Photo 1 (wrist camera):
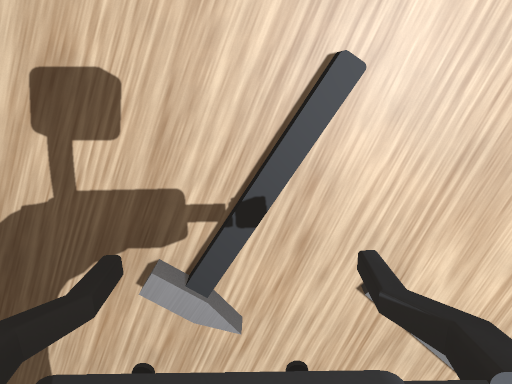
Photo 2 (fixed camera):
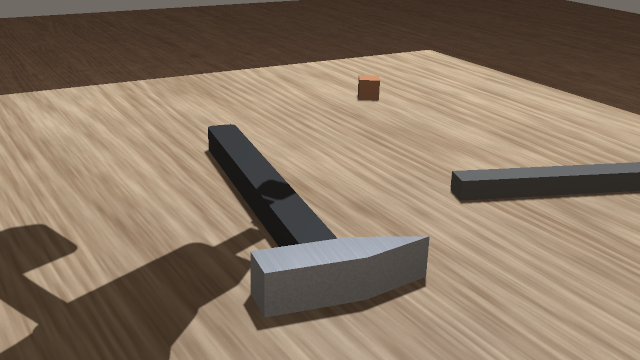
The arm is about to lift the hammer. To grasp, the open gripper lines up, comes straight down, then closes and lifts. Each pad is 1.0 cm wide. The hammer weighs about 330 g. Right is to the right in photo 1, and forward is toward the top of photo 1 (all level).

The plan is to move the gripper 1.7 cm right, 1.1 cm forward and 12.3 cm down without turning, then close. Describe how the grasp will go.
It swings in the fingers, since they grip too far from its center of mass.

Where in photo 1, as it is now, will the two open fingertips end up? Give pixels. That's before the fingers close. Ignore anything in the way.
(203, 168) and (339, 164)

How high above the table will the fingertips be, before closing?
1.1 cm

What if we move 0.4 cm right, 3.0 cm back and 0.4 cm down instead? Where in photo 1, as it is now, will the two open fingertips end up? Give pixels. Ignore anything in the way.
(141, 317) and (357, 314)

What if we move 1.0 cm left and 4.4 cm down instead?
(132, 224) and (317, 221)
